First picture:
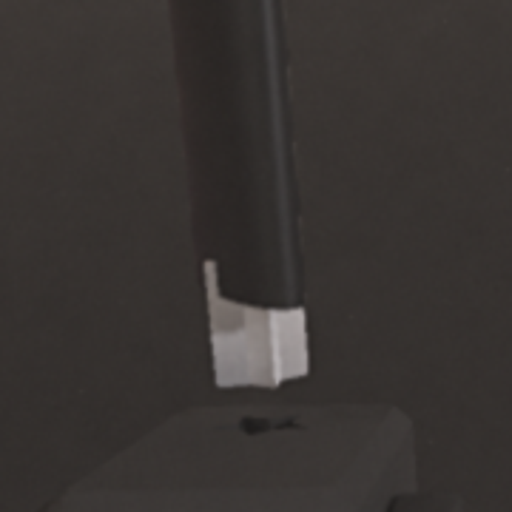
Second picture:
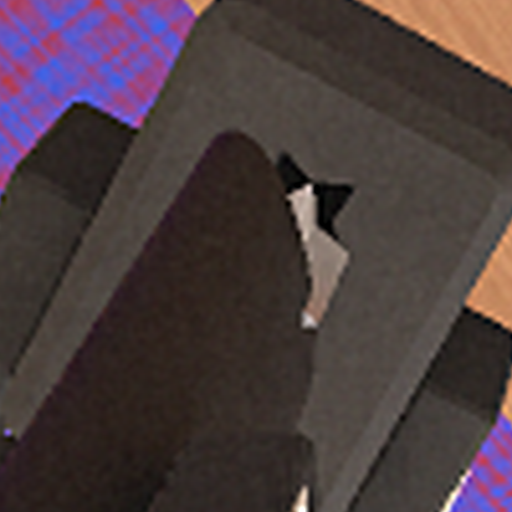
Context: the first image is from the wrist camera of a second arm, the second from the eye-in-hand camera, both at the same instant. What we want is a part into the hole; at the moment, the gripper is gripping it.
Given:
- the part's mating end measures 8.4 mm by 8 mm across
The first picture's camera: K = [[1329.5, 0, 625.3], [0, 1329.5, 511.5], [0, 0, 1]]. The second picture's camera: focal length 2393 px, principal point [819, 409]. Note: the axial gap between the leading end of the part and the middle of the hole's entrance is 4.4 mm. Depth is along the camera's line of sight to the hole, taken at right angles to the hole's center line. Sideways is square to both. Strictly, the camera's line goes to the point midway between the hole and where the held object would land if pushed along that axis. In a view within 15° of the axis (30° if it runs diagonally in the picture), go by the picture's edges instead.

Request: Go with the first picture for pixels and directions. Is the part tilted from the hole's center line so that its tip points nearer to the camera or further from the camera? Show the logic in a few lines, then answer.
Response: If it were straight, the part would be seen about 80° from end-on
It's seen about 75° from end-on
Its back end leans 80 - 75 = 5° nearer to the camera, so its tip points further from the camera
Answer: Further
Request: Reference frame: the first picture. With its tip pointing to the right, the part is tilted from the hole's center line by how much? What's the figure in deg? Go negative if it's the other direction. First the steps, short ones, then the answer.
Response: Tip at [258, 377]
20 mm back along its center line: [237, 150]
If it were straight, that would be at [238, 148]
The difference has a component of 0.9 px to the left
At about 12.09 px/mm, that's 0.9 / 12.09 = 0.1 mm
Its back end leans asin(0.1 / 20) = 0° that way
Answer: 0
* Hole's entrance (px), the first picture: [262, 424]
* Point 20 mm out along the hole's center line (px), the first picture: [243, 200]
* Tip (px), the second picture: [280, 235]
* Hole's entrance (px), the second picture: [293, 214]
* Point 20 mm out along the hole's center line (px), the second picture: [234, 314]
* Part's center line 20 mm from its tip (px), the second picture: [211, 369]
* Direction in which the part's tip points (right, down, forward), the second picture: [-0.01, -0.44, 0.90]
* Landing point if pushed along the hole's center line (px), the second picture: [292, 215]
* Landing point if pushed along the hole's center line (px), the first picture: [262, 424]
